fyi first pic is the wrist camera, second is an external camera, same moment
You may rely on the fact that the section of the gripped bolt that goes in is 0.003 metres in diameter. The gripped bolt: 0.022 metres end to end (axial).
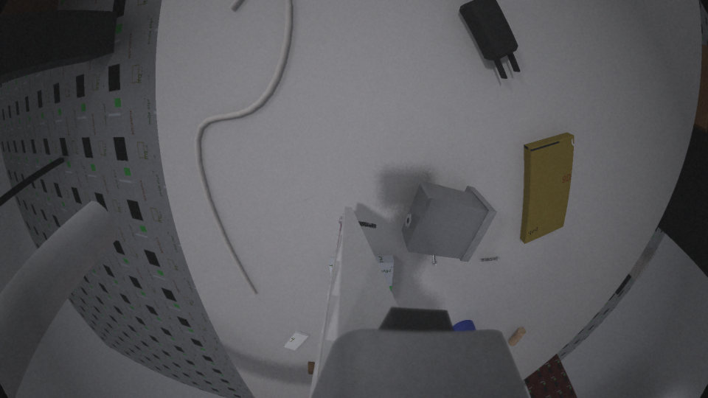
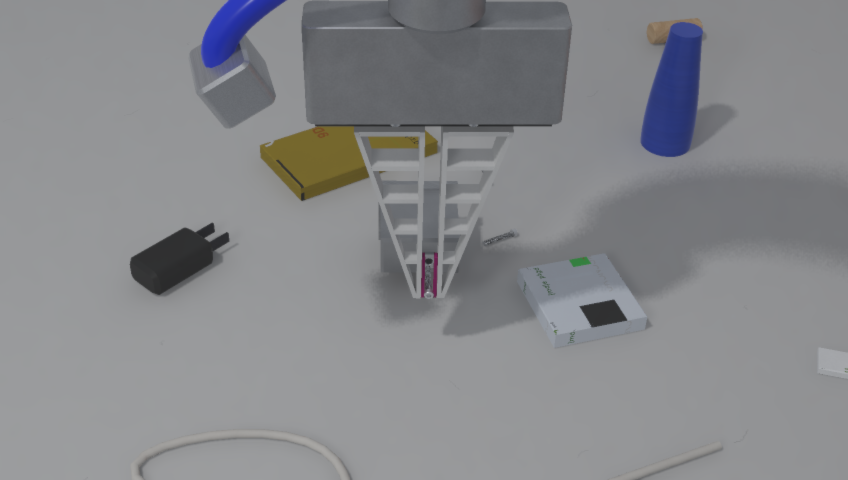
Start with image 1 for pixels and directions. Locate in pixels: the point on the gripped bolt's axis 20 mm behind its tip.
[343, 220]
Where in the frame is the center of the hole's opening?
[407, 220]
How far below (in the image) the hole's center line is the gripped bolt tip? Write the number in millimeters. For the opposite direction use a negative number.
7.4
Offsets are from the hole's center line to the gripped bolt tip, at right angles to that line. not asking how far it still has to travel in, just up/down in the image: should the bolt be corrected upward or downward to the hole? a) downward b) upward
b
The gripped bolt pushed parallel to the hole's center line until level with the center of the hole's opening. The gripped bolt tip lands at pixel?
[414, 233]
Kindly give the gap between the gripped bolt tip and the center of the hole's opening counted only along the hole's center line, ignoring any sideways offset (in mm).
24.9 mm
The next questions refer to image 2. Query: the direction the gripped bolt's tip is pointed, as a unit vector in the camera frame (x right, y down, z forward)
[-0.03, -0.63, 0.78]
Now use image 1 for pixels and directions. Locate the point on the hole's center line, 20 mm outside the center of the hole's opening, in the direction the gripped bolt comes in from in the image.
[379, 215]
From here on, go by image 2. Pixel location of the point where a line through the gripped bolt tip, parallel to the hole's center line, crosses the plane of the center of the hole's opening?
[426, 236]
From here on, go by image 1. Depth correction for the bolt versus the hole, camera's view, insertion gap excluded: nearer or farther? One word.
farther
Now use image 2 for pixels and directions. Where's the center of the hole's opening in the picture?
[428, 261]
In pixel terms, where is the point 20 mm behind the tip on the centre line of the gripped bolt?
[428, 292]
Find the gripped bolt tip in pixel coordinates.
[427, 266]
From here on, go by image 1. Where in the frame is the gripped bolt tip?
[376, 226]
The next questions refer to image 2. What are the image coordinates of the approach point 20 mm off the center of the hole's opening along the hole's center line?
[430, 286]
